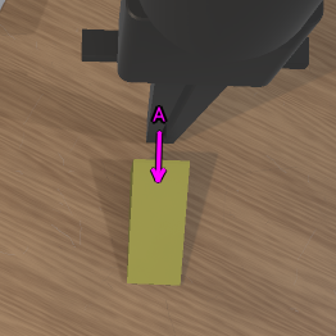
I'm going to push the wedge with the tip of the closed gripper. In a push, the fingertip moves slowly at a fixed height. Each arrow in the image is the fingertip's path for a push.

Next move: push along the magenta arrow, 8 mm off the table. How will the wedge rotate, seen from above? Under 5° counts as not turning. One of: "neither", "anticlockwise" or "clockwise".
neither

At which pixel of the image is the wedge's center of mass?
(157, 209)
